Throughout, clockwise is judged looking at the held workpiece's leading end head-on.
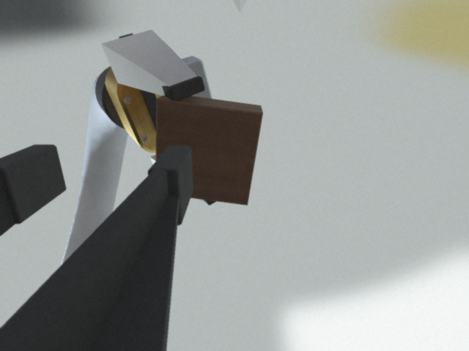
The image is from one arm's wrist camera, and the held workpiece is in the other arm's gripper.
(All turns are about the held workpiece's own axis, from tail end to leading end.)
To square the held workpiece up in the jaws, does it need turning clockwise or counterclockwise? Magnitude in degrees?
19 deg counterclockwise
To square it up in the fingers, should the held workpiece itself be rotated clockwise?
No
